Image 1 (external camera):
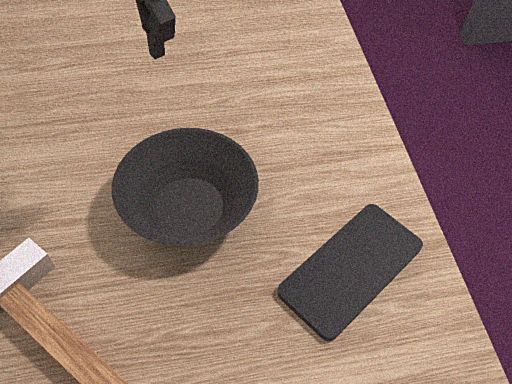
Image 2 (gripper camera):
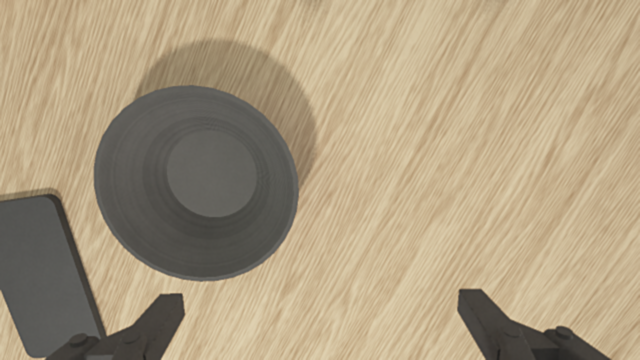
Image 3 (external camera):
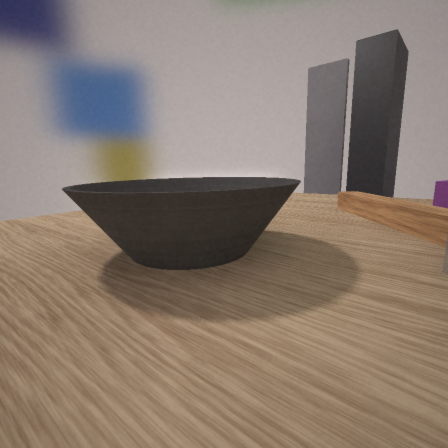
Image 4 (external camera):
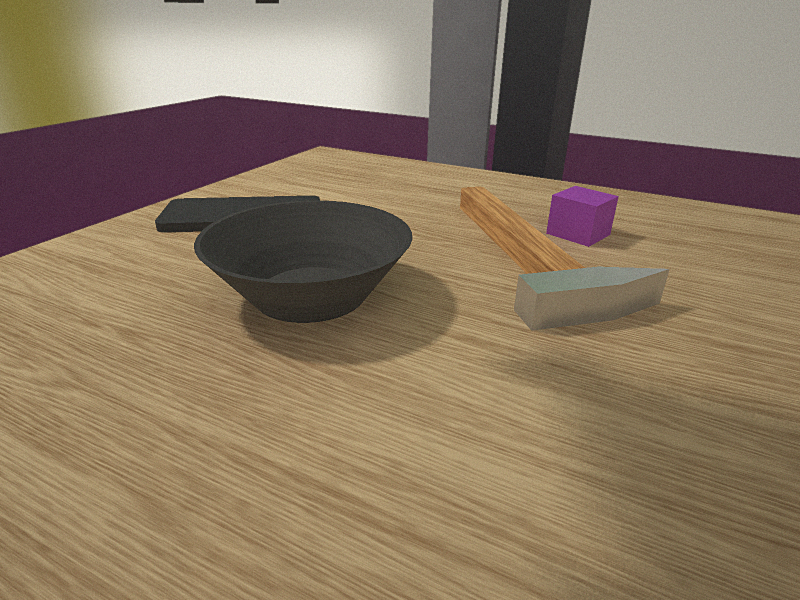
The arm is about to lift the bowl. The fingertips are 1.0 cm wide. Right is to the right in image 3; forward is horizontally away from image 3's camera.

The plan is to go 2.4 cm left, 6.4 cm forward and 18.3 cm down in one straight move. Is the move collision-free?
No.
